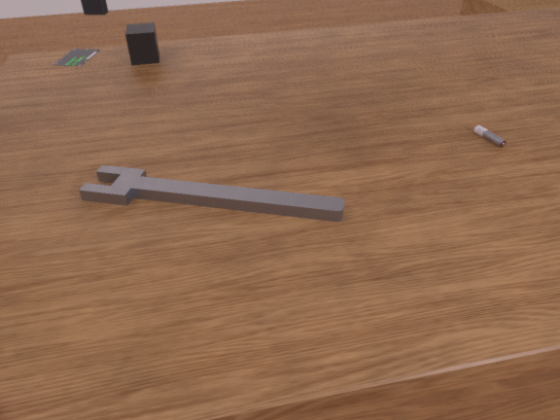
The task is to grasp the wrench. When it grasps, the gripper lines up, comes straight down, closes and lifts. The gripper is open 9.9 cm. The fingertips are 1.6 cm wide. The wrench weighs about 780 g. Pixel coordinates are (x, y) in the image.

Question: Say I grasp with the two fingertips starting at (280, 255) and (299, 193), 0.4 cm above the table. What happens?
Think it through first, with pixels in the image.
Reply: Way in: clear.
The fingers overlap it by 1.0 cm from their tips.
Width at the pads: 2.4 cm
Once gripped, the pads press on it about 5° from head-on.
Weight: about 780 g
Center of mass: (199, 194), 10.3 cm horizontally from the middle of where it's gripped
That's more twist than the pads can resist.
Answer: It swings in the fingers, since they grip too far from its center of mass.
